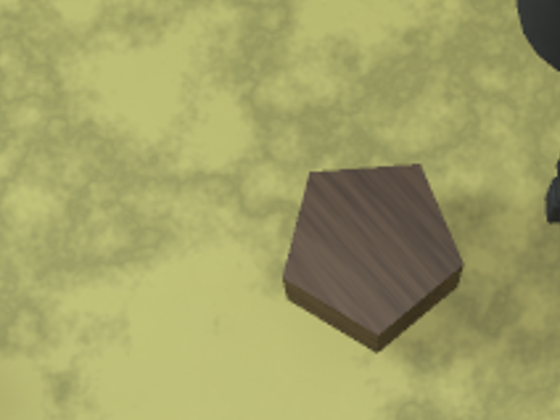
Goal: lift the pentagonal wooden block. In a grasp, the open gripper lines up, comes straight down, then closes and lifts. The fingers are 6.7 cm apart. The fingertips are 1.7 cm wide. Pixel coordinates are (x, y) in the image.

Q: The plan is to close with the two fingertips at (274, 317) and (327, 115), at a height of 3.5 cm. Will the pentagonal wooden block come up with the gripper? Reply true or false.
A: false
